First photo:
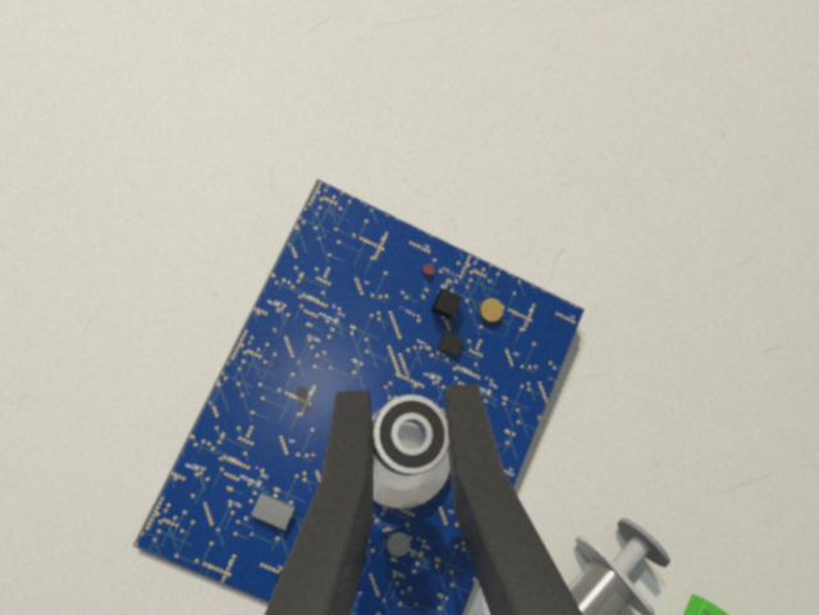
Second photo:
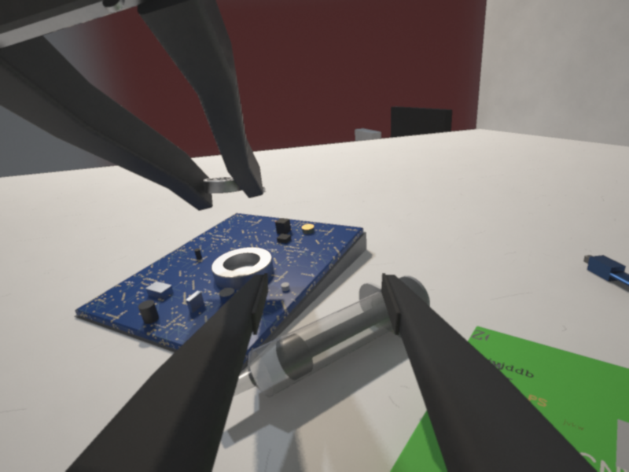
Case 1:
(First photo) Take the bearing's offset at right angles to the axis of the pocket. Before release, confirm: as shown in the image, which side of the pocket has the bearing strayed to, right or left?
Left

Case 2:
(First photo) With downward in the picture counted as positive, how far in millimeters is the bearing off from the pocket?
-9.2 mm

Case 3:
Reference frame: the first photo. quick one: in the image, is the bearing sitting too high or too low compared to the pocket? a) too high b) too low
a

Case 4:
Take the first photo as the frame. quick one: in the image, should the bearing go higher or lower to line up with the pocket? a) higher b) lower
b

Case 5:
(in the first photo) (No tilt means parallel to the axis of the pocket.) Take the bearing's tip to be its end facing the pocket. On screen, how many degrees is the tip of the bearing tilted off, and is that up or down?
11.1°, down

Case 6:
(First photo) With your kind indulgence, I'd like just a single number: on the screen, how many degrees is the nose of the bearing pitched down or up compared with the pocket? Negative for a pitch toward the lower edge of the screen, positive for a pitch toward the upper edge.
-11.1°

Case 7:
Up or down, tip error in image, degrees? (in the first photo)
Down 11.1°
